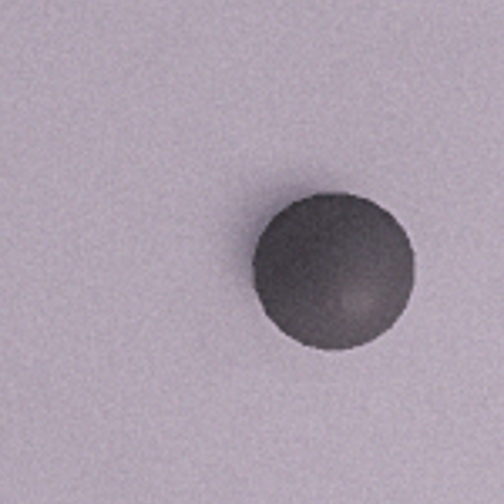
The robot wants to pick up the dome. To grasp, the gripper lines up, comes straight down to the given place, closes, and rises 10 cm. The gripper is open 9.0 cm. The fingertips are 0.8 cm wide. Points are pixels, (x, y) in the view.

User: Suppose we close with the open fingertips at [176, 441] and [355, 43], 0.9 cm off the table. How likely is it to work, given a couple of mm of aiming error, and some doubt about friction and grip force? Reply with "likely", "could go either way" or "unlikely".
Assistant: unlikely
